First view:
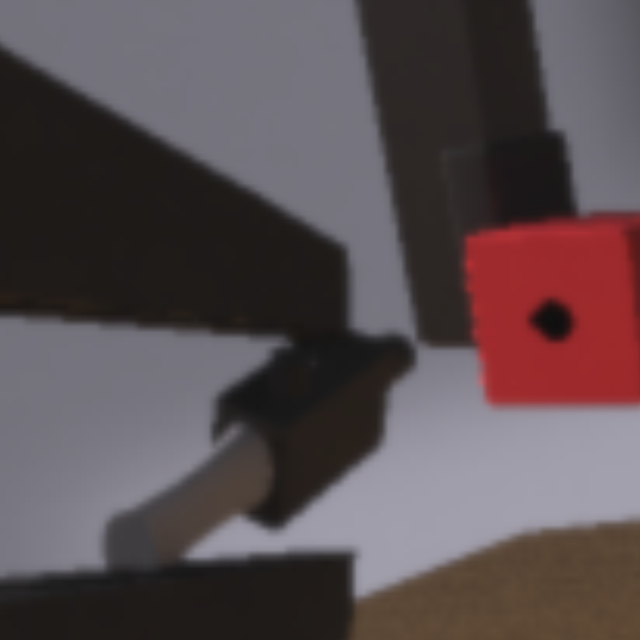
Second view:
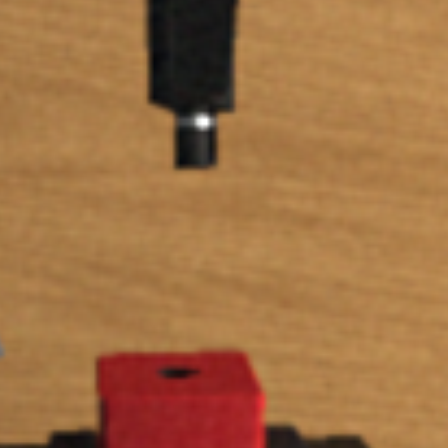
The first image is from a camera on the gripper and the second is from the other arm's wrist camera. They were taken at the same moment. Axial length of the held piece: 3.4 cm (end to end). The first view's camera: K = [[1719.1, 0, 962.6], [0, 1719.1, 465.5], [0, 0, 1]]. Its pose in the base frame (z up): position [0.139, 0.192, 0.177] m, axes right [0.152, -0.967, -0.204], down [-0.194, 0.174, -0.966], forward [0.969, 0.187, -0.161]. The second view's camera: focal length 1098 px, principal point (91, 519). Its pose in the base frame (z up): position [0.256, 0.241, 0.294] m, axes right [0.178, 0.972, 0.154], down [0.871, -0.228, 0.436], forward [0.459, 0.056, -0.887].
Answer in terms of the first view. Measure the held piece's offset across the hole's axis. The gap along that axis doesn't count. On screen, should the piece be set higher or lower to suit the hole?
lower
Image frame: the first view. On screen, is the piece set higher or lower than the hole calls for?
higher
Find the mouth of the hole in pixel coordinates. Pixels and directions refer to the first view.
(554, 321)
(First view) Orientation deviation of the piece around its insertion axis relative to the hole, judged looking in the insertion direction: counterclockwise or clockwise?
clockwise
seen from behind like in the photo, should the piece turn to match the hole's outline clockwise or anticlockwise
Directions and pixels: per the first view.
anticlockwise
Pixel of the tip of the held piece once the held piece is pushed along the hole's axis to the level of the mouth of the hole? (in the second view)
(189, 375)
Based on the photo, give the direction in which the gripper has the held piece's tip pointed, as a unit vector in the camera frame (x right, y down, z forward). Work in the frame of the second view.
[0.02, 0.98, 0.18]
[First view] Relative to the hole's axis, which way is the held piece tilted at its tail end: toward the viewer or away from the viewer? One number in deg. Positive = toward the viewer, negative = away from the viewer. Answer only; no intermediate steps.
-3.8
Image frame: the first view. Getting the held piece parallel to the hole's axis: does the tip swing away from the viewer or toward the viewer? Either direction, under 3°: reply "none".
Away
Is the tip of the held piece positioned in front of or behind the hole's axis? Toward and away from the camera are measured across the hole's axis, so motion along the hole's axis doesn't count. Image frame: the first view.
Behind
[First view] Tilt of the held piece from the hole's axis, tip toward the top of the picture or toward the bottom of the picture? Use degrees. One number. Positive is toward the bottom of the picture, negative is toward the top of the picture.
-14.4
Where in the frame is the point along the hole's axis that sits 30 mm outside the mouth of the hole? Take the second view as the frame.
(178, 105)
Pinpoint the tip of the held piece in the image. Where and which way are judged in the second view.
(192, 168)
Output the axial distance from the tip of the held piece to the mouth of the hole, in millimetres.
23.6 mm
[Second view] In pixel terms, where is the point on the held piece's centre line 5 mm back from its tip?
(192, 120)
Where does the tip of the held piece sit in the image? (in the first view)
(397, 351)
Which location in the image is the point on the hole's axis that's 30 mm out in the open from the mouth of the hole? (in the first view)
(369, 376)
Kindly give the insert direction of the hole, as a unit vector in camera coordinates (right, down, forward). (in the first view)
[0.30, -0.23, 0.92]
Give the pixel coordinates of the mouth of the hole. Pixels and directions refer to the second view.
(176, 372)
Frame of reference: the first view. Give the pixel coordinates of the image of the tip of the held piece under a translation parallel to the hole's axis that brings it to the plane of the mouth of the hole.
(539, 311)
